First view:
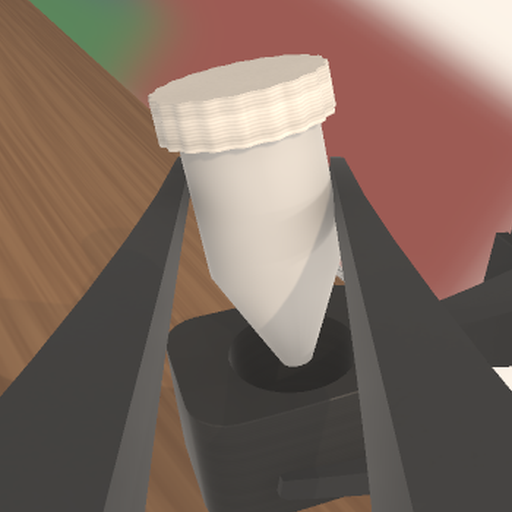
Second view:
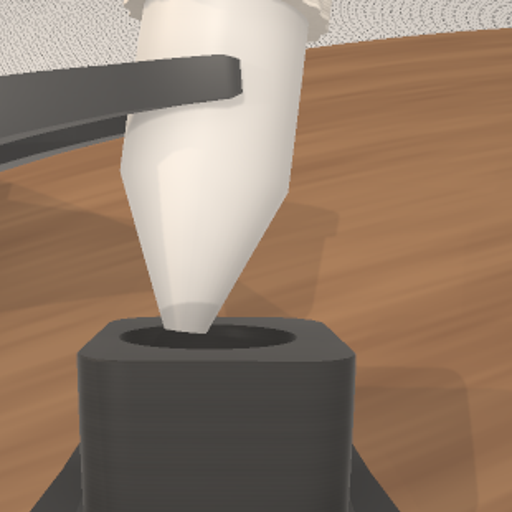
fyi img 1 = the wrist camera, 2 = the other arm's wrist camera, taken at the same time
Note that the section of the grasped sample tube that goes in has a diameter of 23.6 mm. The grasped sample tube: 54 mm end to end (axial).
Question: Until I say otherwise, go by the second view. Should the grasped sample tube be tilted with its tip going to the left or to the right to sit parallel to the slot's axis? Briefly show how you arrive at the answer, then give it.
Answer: Tip at [185, 330]
30 mm back along its center line: [212, 121]
If it were straight, that would be at [185, 116]
The difference has a component of 26.5 px to the right
At about 7.24 px/mm, that's 26.5 / 7.24 = 3.7 mm
Its tail end leans asin(3.7 / 30) = 7° that way, so its tip points to the left
Final answer: Right
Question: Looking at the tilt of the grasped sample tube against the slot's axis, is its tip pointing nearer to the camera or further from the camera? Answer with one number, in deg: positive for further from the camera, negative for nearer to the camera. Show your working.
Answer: If it were straight, the grasped sample tube would be seen about 82° from end-on
It's seen about 87° from end-on
Its tail end leans 87 - 82 = 5° further from the camera, so its tip points nearer to the camera
Final answer: -5
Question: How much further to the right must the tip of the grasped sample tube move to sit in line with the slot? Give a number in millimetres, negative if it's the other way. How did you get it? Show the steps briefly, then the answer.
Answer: Tip at [185, 330], slot at [208, 335]
Gap along the axis ≈ 0.6 mm
Pushed straight in, it lands at [185, 334]
Its miss has a component of 22.7 px to the left
Scale that way ≈ 7.15 px/mm
Offset = 22.7 / 7.15 = 3.2 mm
Final answer: +3.2
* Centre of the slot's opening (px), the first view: [293, 349]
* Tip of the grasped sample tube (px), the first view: [296, 357]
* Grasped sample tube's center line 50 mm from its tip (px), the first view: [241, 99]
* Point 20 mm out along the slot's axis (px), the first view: [287, 261]
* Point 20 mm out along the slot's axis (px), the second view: [208, 191]
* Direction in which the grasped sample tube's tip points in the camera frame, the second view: [-0.12, 0.97, 0.19]
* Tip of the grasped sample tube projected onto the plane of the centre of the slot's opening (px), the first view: [297, 359]
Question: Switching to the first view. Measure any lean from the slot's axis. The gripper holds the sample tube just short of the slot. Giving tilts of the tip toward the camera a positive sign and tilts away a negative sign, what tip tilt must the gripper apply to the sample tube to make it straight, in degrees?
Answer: -5°
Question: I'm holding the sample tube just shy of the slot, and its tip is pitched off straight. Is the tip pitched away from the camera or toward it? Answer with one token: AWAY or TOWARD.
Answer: TOWARD
